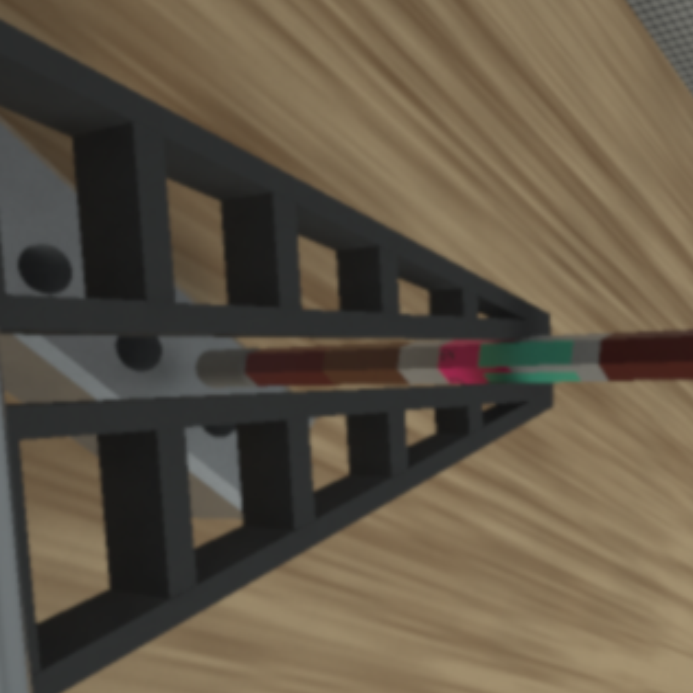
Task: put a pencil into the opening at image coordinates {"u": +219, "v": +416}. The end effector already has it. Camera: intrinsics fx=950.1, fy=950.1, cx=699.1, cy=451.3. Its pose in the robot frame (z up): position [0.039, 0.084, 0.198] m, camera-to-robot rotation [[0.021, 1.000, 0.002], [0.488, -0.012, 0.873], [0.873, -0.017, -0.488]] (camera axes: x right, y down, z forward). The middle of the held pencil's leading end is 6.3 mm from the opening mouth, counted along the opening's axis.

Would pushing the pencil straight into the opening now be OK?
Not yet. Tilt the pencil's rear end 2° up in the image, pivoting on its leading end. Move the pencil 9.1 mm down in the image and 5.0 mm farther from the camera. Then slide it straight in.
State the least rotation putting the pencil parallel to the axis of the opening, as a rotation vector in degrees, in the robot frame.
[1, -2, 0]
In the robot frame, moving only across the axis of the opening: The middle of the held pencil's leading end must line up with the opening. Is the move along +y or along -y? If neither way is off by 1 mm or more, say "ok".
+y
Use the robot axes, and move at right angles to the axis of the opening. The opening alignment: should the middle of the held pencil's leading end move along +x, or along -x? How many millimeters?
+x, 8.5 mm
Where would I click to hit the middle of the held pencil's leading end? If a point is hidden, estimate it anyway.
(210, 368)
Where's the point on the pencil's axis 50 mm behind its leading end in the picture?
(406, 363)
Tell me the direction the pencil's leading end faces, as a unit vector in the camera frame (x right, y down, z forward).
[-0.88, -0.02, 0.48]
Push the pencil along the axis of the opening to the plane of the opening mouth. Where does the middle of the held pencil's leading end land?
(189, 370)
